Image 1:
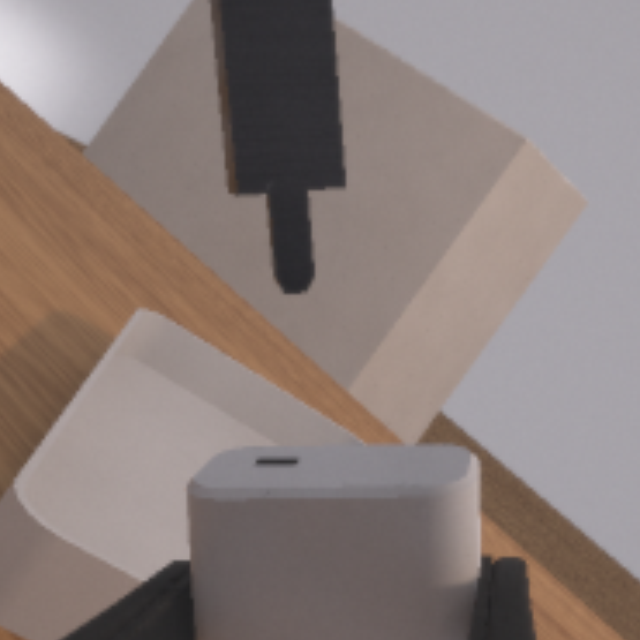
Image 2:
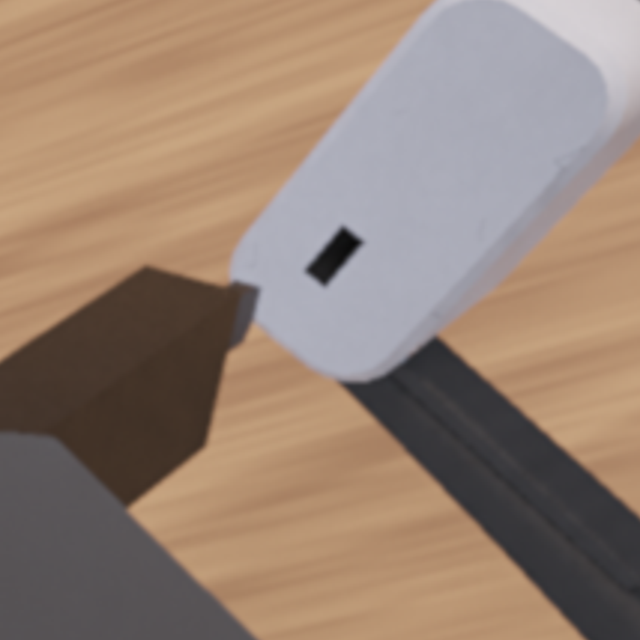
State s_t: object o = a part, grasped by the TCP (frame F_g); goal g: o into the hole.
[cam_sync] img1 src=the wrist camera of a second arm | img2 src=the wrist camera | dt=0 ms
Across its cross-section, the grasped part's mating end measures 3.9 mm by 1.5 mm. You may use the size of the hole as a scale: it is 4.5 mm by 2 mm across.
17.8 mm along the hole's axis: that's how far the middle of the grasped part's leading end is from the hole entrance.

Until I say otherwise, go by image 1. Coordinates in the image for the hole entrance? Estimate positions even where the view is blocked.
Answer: [276, 461]
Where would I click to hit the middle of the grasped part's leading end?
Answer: [295, 293]
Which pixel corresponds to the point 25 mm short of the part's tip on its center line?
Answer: [274, 40]
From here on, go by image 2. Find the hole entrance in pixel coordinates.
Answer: [333, 256]
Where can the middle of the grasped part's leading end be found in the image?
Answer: [251, 302]
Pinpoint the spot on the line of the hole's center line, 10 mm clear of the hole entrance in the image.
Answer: [273, 296]
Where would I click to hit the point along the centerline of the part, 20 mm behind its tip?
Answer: [100, 411]
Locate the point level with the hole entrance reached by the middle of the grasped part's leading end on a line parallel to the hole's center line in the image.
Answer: [362, 229]
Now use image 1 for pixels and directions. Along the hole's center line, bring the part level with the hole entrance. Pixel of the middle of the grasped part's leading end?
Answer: [303, 462]
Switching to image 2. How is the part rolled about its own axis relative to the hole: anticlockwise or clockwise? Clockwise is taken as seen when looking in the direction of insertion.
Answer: Anticlockwise
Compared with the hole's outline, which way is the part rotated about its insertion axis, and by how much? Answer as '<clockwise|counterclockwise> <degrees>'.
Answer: counterclockwise 24.6
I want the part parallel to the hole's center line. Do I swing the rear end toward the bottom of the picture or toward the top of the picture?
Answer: Up
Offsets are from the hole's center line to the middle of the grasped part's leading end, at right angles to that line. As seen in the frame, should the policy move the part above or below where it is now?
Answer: Below
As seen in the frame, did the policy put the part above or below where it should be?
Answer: Above
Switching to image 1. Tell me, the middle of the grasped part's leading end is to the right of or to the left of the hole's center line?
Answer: Right
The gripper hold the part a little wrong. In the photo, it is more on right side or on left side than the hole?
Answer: Right side
